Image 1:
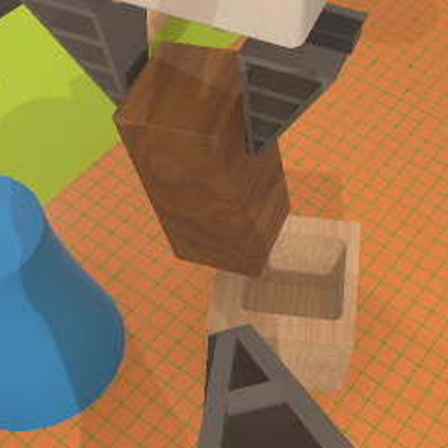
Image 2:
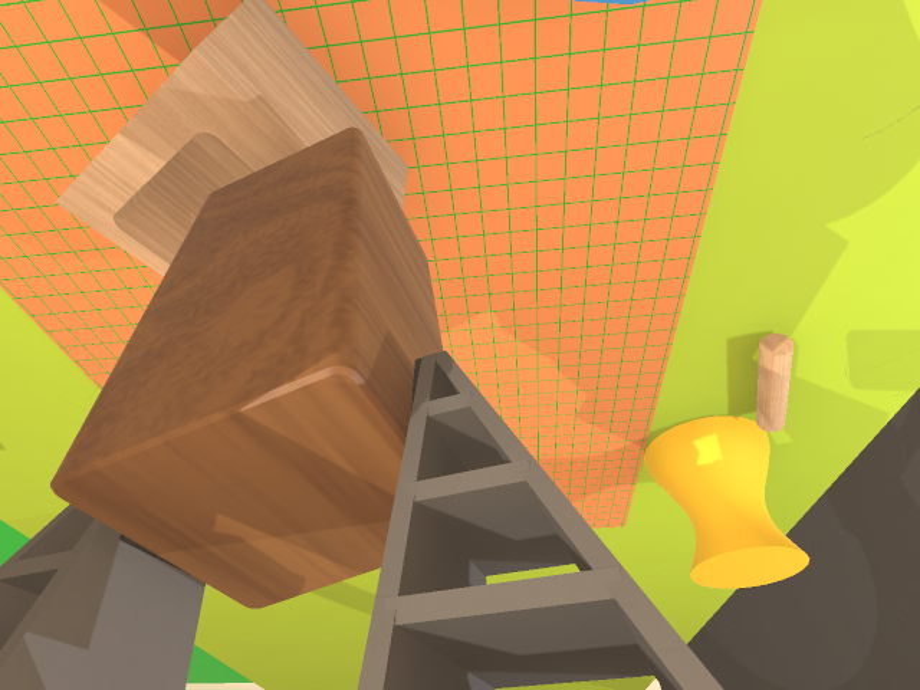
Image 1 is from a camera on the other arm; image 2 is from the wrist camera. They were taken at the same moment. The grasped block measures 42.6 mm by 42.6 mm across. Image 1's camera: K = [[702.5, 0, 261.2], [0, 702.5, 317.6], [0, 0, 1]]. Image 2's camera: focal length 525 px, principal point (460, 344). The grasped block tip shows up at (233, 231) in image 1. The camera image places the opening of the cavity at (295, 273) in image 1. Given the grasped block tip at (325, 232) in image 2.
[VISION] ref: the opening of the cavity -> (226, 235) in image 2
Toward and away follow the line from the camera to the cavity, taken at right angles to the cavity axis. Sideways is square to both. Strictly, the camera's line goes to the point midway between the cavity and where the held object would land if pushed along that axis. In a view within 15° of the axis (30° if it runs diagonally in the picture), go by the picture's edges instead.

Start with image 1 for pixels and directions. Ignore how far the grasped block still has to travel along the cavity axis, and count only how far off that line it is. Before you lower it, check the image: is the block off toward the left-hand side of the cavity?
Yes

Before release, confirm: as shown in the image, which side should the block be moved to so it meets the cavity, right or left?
Right

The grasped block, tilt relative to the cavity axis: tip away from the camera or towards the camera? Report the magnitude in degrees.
0°

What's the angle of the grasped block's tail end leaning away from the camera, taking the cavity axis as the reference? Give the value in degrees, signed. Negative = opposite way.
0

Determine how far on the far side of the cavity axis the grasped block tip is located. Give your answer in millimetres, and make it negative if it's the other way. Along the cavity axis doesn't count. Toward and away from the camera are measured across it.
15.1

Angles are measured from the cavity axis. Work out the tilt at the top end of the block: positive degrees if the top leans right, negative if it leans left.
-10°

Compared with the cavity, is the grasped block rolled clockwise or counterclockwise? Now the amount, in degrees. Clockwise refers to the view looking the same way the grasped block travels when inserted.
clockwise, 15°

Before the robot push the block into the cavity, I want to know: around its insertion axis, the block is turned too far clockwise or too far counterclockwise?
Too far clockwise

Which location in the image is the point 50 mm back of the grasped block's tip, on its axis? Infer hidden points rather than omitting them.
(209, 155)

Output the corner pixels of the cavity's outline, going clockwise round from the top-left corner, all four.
(251, 228), (347, 238), (342, 321), (239, 310)

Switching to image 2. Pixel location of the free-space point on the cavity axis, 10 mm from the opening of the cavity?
(215, 256)

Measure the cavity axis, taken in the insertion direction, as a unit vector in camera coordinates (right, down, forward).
[0.00, -0.72, 0.69]

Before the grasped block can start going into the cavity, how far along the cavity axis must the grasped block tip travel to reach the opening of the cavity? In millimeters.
9.8 mm

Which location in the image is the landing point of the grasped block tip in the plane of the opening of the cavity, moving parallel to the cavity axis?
(331, 212)

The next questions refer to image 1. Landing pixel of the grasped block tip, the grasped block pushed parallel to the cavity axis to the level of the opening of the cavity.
(233, 244)

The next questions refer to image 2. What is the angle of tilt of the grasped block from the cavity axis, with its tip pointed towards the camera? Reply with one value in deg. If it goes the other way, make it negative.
-10

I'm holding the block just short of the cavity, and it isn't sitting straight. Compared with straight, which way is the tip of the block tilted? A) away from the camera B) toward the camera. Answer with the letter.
A

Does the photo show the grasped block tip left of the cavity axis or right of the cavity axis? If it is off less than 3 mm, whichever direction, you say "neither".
right

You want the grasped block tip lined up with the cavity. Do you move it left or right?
left
